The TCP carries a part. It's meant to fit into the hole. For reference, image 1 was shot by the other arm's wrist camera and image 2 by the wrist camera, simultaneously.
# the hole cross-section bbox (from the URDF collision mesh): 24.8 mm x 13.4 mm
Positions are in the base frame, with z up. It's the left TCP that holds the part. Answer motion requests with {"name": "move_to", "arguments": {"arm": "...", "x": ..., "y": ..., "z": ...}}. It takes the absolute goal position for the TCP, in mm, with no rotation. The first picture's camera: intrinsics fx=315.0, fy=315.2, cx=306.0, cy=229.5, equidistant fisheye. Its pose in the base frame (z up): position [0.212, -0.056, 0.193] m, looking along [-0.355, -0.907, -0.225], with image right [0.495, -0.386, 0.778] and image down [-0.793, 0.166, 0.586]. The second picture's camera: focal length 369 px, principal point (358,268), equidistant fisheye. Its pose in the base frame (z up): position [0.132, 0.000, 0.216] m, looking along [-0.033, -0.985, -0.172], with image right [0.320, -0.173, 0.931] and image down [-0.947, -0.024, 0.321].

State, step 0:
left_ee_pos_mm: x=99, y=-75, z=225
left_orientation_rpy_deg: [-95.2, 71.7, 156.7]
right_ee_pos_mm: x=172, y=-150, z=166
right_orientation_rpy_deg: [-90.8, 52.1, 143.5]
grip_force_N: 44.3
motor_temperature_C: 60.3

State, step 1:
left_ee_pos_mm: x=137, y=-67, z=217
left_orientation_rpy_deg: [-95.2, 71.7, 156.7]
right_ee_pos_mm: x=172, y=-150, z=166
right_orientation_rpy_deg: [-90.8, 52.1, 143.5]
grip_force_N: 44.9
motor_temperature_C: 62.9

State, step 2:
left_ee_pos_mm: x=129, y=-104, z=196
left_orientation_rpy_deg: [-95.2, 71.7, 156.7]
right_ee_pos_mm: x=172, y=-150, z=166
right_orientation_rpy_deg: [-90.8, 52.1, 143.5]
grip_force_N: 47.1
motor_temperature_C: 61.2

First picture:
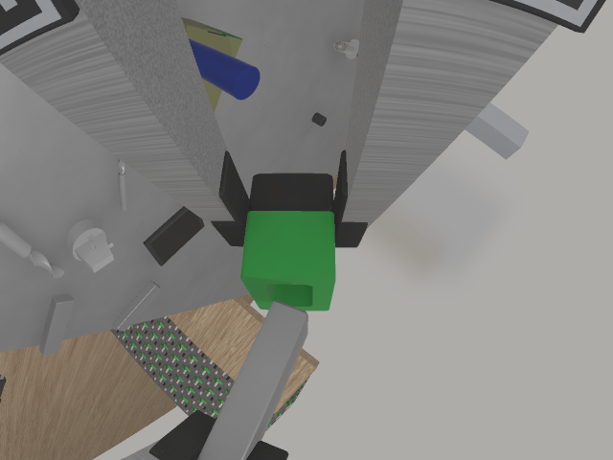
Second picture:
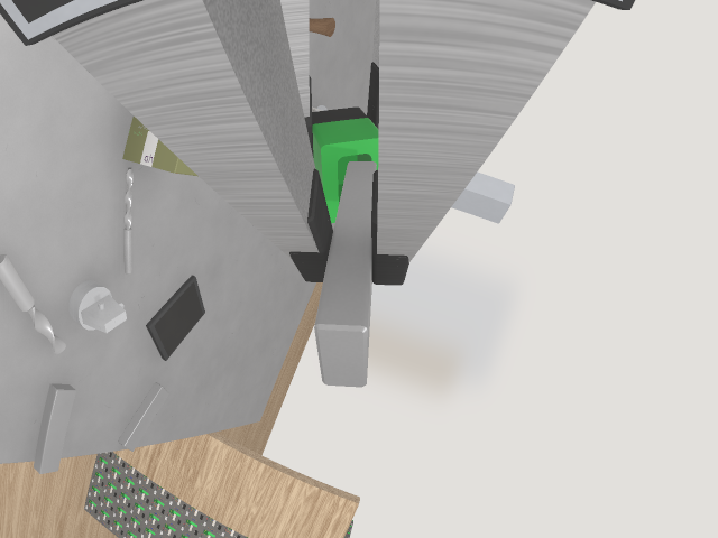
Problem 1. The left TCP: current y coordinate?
-104
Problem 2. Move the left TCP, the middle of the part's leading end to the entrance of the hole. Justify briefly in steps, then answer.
Now at x=129, y=-104, z=196
Move by x=2, y=-6, z=-5
x: 129 + 2 = 131
y: -104 - 6 = -110
z: 196 - 5 = 191
So: {"name": "move_to", "arguments": {"arm": "left", "x": 131, "y": -110, "z": 191}}
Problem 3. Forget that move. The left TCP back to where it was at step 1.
{"name": "move_to", "arguments": {"arm": "left", "x": 137, "y": -67, "z": 217}}
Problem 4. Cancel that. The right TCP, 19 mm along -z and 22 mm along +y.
{"name": "move_to", "arguments": {"arm": "right", "x": 172, "y": -128, "z": 147}}
